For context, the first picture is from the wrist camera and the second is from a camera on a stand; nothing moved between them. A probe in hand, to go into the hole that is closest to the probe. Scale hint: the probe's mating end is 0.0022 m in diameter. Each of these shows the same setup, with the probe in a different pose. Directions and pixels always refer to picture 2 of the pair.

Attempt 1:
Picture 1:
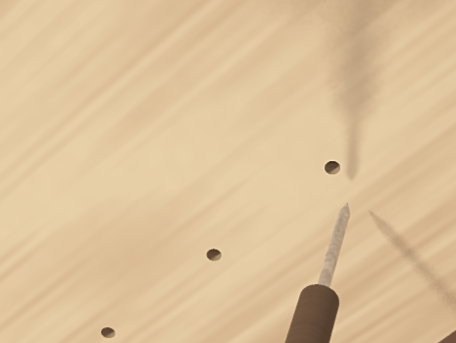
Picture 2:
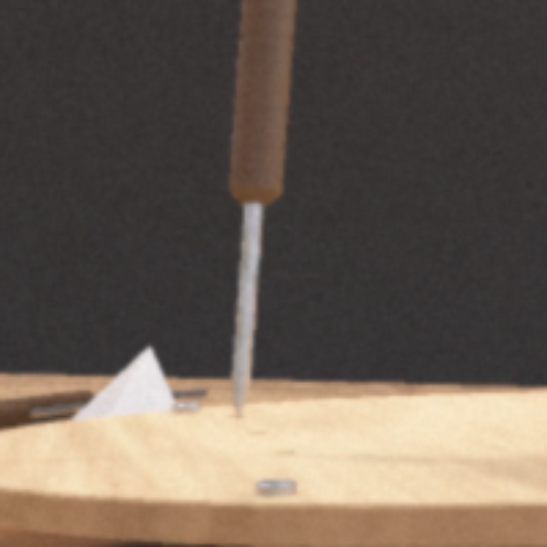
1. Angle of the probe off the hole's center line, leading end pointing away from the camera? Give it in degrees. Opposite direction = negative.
-9

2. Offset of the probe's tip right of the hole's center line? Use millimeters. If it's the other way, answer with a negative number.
-5.9
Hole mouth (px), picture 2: (284, 451)

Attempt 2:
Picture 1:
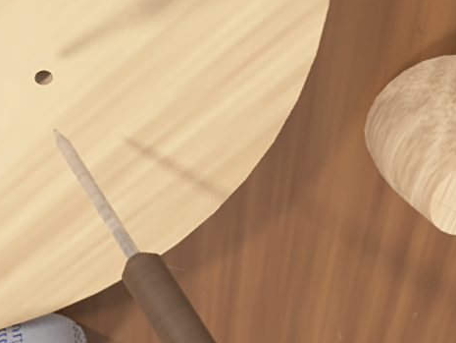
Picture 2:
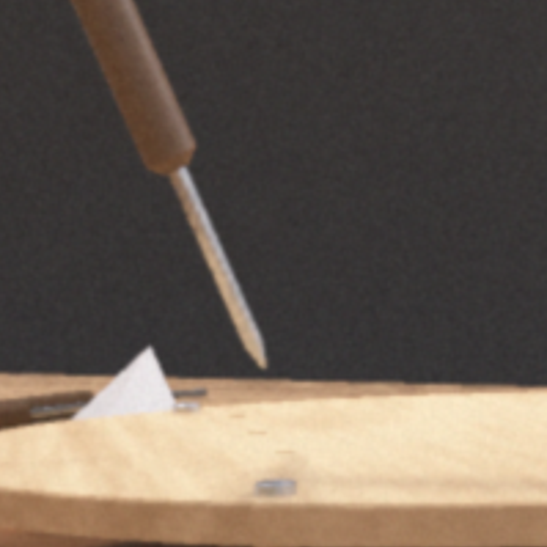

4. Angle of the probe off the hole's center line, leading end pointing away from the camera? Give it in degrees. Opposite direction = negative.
8

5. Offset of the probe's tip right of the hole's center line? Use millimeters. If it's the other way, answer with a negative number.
-2.3
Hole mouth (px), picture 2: (284, 451)

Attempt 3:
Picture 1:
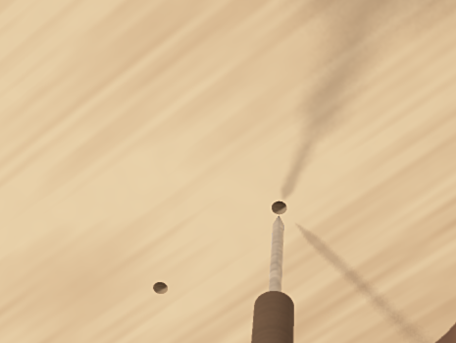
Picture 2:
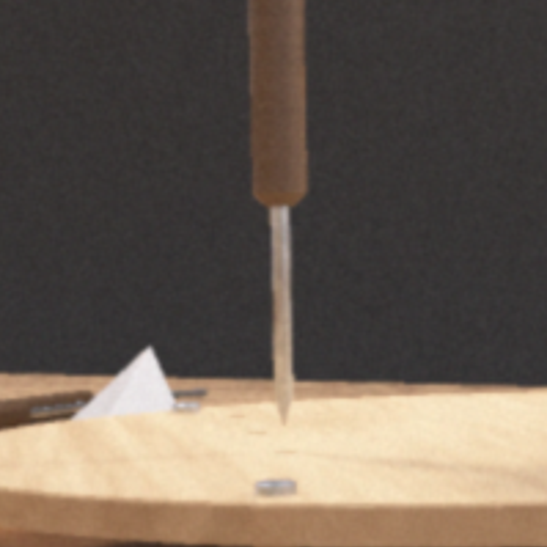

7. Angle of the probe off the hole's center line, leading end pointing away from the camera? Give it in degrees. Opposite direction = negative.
0

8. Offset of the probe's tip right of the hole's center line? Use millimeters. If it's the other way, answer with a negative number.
0.0
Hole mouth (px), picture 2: (284, 451)

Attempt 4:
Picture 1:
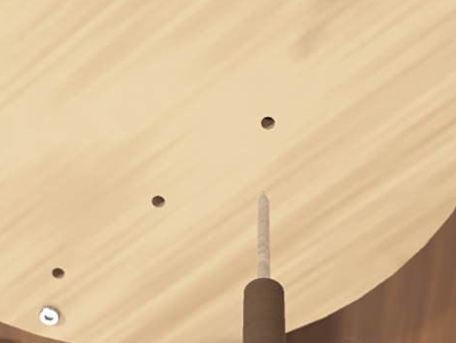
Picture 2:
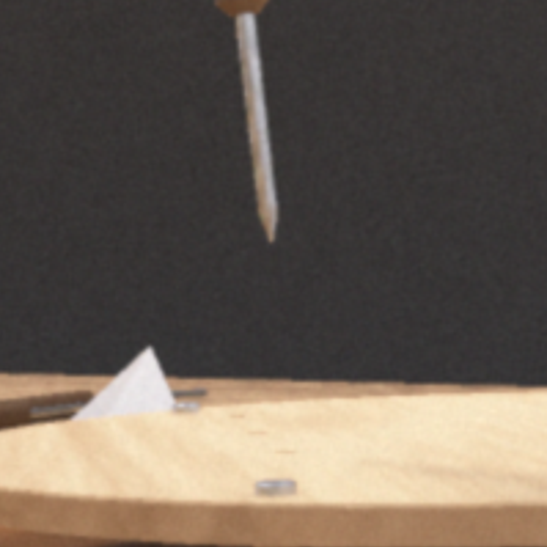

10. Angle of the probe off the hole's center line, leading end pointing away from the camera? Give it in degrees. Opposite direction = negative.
-1

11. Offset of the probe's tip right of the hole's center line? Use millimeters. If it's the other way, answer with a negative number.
-1.2
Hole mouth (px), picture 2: (284, 451)

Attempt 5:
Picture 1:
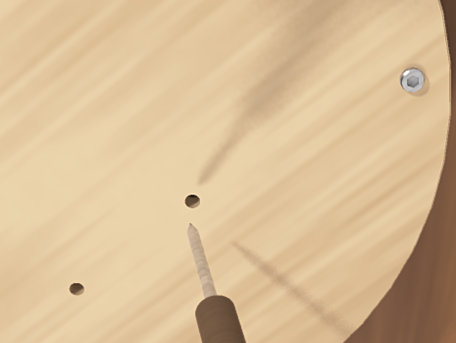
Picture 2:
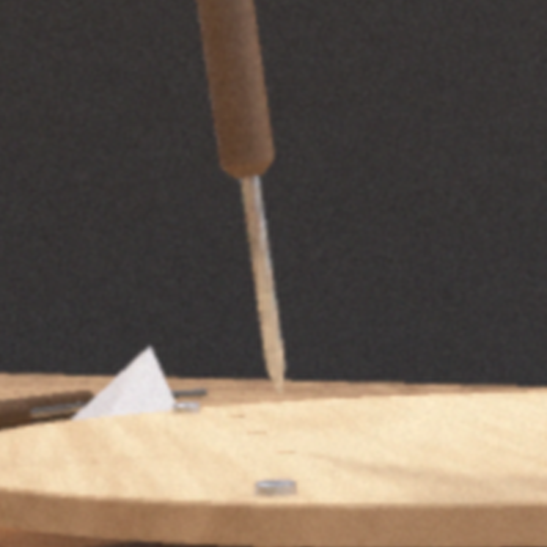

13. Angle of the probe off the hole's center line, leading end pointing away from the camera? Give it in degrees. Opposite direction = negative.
7

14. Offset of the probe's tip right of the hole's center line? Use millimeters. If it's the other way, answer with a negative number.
-0.5
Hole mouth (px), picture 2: (284, 451)

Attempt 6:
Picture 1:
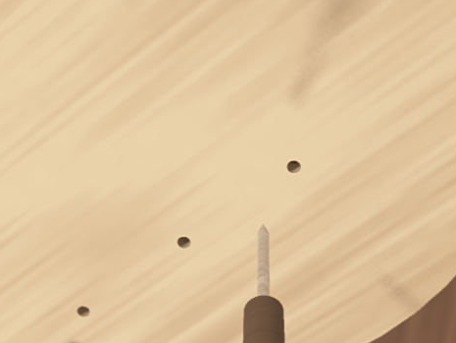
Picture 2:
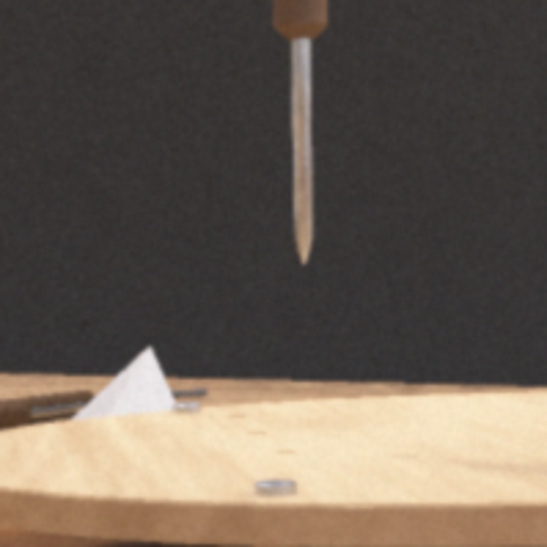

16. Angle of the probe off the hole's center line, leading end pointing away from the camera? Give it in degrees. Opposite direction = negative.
3

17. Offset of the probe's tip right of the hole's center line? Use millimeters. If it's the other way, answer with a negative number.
2.9
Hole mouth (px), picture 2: (284, 451)
